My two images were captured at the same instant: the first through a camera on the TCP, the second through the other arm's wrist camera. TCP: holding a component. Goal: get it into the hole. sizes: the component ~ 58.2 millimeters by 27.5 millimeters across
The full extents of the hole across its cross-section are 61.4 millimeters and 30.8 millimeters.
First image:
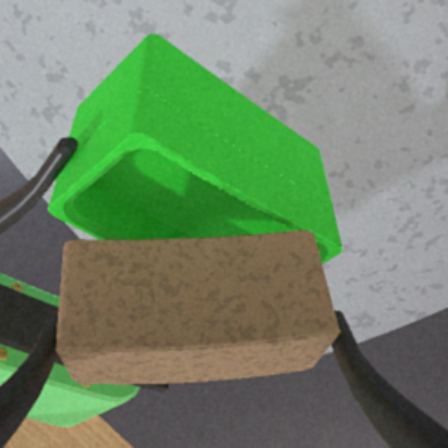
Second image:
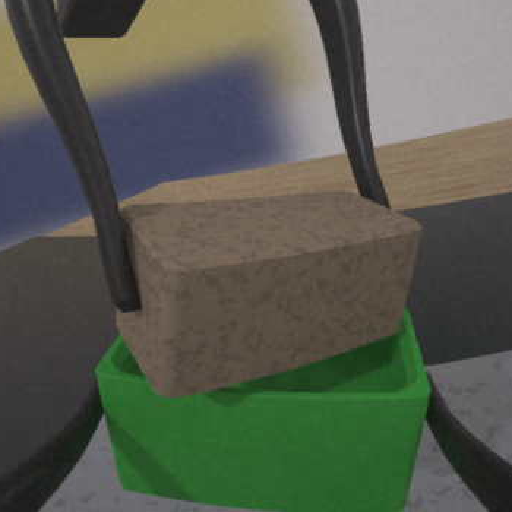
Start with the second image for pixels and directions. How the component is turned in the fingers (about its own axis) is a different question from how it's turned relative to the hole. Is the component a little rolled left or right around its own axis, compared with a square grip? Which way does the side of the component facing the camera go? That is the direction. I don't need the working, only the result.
Left
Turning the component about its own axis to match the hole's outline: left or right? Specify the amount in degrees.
Left, 38 deg
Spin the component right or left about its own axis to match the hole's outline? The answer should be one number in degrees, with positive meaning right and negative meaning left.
-38
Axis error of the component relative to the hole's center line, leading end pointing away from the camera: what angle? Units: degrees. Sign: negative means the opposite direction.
1
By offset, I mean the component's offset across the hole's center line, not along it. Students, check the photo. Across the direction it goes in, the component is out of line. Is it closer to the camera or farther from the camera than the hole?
Closer
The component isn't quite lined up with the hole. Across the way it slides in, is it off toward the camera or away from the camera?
toward
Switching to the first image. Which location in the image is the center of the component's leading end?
(189,264)
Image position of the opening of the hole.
(202,238)
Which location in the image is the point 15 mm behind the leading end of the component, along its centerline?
(194,318)
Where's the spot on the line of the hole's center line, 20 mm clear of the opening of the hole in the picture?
(201,307)
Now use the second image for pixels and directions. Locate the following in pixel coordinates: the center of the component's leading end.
(263,334)
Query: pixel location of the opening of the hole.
(266,343)
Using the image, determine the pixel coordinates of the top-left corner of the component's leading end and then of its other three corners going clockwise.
(117,323), (329,286), (398,332), (162,400)
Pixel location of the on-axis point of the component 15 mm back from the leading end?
(272,274)
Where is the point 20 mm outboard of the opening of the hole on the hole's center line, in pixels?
(266,267)
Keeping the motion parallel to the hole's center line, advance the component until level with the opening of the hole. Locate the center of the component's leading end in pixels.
(264,355)
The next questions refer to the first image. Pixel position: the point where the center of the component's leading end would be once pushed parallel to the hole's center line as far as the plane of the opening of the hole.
(189,246)
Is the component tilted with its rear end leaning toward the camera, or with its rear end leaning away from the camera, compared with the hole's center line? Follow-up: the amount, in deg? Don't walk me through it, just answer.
Away, 5 deg
